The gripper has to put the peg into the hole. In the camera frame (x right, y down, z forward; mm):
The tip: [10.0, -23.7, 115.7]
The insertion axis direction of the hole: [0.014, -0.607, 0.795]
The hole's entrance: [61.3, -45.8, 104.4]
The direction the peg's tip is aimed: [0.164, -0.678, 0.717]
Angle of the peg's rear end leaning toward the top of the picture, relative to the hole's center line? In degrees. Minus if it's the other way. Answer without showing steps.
-6
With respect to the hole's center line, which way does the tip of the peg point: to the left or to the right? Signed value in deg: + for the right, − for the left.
9
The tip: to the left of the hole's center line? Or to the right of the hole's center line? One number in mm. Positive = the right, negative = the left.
-51.2
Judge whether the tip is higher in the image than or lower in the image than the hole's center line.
lower
